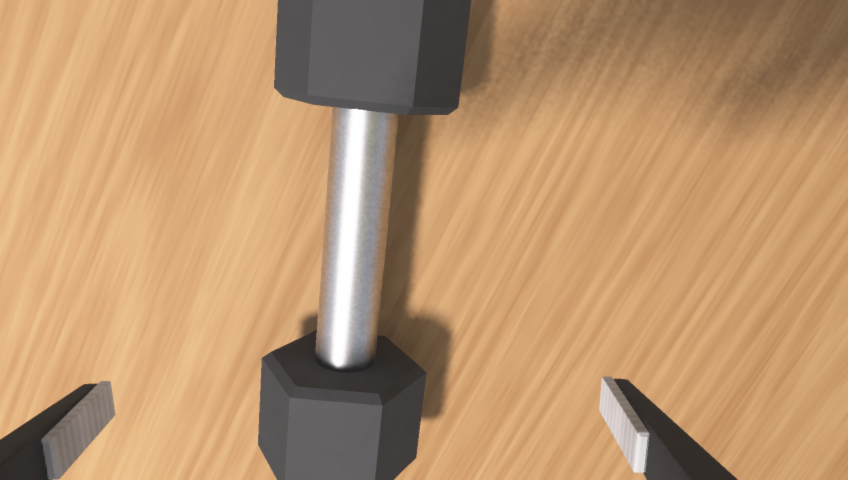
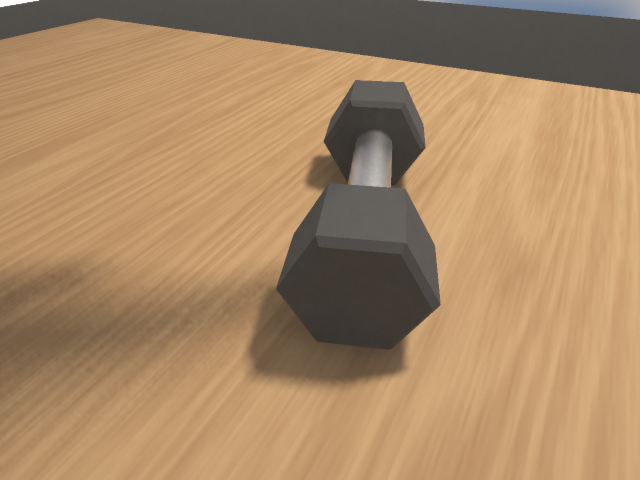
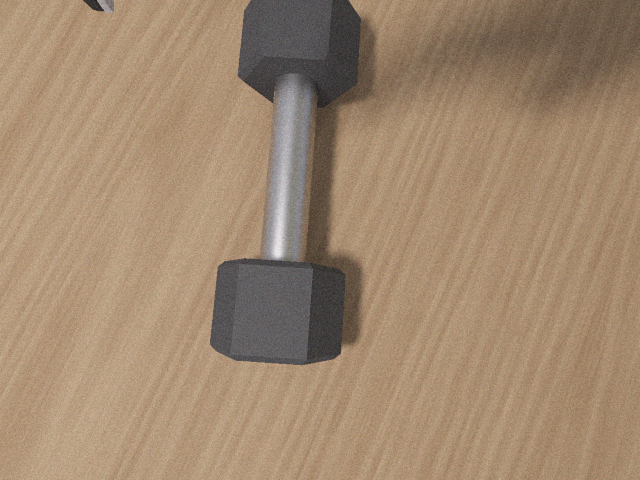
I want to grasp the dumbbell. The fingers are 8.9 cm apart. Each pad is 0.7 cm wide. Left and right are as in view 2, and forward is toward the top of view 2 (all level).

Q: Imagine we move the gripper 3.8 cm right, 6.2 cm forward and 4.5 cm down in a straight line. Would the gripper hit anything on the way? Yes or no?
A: No
